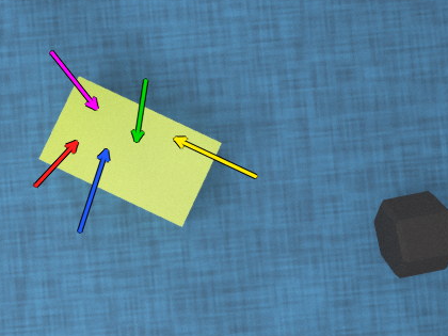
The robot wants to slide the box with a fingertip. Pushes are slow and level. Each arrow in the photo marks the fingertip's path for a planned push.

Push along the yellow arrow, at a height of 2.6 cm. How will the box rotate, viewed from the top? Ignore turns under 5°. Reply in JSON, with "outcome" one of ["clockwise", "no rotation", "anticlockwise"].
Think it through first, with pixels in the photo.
The push goes from [255, 176] to [175, 138].
In the photo, it goes mostly left.
The center of mass is at [132, 153].
The push's line passes above the center of mass.
Pushing left, above the center of mass, turns it counterclockwise.
Answer: {"outcome": "anticlockwise"}
